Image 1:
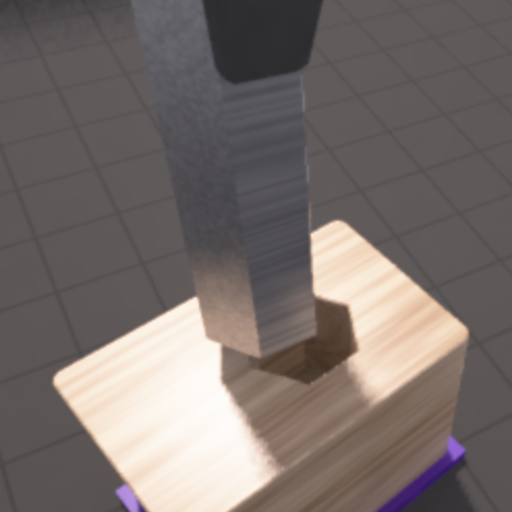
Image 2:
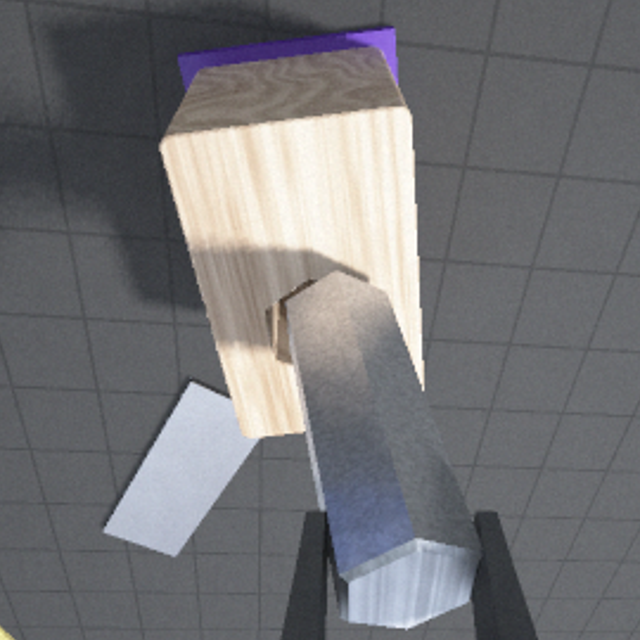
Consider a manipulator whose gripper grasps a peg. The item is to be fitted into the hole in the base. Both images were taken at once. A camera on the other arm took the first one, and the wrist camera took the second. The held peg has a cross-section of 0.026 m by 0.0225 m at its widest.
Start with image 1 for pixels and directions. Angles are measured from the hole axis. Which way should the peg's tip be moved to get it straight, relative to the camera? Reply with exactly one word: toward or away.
away

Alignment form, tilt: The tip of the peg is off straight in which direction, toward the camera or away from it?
The tip is off straight by 9° toward the camera.

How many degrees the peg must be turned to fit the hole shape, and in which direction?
5° counterclockwise

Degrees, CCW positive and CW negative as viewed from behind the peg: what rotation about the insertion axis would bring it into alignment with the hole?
5°

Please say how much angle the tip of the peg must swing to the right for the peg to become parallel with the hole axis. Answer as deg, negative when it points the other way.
3

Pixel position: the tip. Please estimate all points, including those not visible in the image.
(263, 320)

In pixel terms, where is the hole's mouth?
(302, 334)

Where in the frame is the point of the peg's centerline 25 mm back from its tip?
(250, 225)

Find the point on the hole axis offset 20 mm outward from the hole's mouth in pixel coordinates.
(293, 275)

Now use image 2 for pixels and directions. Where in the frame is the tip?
(336, 317)

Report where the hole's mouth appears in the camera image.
(318, 331)

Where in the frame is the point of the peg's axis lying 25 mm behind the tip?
(355, 389)

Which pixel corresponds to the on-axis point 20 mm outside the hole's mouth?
(320, 378)

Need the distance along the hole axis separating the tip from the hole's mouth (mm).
5.4 mm

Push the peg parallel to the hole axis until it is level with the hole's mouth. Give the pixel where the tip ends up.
(335, 306)

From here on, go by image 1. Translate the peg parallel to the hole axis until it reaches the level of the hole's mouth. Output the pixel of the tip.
(266, 335)

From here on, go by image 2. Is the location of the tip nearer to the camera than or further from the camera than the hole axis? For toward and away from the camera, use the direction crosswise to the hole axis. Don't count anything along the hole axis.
nearer

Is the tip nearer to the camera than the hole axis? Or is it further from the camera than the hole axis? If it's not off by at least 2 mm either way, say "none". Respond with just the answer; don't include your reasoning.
nearer
